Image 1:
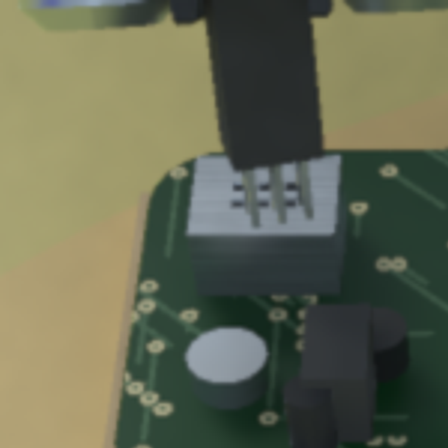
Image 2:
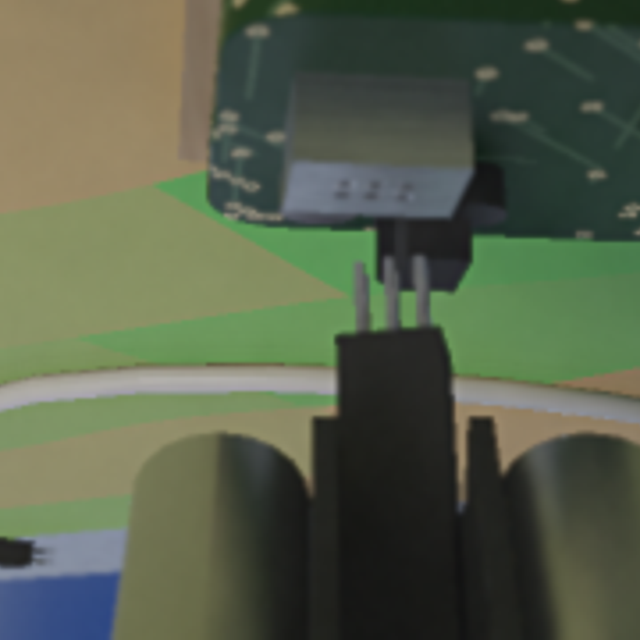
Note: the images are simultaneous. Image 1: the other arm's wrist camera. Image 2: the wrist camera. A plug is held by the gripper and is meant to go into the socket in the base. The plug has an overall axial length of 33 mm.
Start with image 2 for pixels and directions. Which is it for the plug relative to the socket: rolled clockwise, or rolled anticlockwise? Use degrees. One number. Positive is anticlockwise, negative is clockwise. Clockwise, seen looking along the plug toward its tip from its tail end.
17
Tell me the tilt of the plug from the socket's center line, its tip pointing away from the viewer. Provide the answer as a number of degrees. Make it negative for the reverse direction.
9
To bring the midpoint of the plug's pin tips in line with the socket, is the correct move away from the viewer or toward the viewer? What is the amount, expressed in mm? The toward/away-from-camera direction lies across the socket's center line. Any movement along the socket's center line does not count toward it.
Toward, 7.9 mm
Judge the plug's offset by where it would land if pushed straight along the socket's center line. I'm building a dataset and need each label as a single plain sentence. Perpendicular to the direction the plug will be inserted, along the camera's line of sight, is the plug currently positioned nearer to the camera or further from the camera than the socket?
It is positioned further from the camera.
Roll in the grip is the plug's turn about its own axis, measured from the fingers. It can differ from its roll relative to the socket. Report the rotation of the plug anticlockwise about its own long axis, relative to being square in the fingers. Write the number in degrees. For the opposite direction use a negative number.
12
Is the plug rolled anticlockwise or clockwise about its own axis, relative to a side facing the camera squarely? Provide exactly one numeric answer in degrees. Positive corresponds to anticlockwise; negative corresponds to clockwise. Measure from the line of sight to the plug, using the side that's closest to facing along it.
9
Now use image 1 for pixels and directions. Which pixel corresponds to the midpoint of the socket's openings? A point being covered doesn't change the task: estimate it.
(264, 194)
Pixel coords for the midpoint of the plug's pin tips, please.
(279, 215)
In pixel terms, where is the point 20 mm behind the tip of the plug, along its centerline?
(257, 12)
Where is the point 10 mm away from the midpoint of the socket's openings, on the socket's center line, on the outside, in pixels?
(252, 109)
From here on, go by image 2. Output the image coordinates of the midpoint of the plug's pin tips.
(391, 267)
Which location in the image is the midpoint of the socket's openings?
(374, 191)
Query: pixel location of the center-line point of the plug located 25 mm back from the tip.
(402, 588)
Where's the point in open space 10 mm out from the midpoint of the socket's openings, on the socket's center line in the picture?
(375, 316)
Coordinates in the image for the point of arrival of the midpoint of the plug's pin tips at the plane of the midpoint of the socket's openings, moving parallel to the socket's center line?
(390, 222)
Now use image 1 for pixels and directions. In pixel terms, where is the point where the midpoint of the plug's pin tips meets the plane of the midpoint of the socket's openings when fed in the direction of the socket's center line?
(284, 247)
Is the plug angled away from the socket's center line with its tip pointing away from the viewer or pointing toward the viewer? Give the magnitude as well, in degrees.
Toward, 9°
